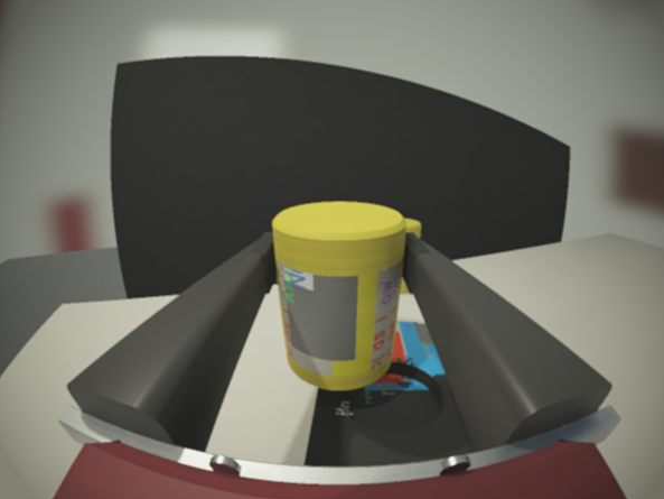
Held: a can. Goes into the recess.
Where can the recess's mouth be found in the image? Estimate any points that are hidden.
(391, 389)

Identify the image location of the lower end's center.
(339, 353)

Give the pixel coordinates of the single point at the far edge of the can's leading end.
(345, 325)

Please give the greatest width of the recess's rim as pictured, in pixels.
106 px

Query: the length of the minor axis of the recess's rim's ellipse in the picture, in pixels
71 px

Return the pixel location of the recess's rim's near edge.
(391, 430)

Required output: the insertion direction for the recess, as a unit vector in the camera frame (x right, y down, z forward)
[-0.02, 0.96, 0.26]

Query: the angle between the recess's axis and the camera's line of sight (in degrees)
48 degrees

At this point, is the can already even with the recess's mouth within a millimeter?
no

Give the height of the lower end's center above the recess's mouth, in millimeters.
18.9 mm

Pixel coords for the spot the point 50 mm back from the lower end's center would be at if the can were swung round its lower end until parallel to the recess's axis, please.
(341, 273)

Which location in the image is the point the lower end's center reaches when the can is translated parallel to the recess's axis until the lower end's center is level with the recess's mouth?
(338, 378)

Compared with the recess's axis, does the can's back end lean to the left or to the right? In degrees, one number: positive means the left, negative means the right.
1

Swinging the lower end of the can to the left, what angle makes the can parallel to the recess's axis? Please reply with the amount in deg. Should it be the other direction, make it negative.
1

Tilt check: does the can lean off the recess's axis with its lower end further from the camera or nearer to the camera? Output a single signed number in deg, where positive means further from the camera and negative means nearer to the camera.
6

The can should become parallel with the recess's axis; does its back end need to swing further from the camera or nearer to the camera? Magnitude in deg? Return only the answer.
further, 6 degrees

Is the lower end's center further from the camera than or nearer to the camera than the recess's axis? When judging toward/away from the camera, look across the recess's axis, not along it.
further

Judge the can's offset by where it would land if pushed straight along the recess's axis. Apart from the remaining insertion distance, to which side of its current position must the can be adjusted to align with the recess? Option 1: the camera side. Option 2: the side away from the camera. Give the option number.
1

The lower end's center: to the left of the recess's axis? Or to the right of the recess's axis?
left

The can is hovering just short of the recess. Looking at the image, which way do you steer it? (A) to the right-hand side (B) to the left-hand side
A
